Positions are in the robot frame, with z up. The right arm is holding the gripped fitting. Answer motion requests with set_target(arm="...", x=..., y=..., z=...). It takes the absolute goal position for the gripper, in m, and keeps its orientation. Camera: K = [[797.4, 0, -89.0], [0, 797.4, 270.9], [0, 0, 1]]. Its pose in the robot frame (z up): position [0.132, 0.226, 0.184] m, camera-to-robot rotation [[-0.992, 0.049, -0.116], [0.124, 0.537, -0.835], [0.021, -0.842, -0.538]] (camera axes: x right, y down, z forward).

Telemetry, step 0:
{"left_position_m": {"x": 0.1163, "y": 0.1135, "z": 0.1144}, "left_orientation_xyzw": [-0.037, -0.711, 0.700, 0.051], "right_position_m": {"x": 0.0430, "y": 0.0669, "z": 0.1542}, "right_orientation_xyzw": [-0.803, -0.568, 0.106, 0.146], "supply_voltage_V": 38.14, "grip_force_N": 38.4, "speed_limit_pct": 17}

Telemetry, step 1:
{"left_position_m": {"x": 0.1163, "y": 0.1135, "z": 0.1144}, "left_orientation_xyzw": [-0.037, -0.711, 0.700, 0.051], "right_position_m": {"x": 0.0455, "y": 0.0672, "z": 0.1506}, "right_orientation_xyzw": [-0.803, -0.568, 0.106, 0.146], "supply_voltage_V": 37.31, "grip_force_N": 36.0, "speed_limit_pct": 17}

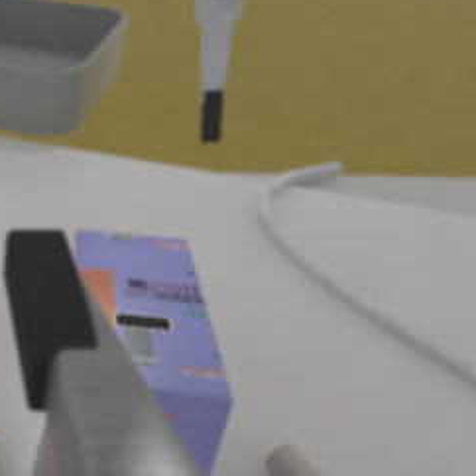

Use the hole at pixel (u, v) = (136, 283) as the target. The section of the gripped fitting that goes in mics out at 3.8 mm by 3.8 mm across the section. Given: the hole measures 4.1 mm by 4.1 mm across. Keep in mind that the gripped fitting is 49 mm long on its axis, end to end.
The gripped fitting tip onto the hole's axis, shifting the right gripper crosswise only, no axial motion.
set_target(arm="right", x=0.0526, y=0.0611, z=0.1506)
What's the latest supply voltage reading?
37.31 V
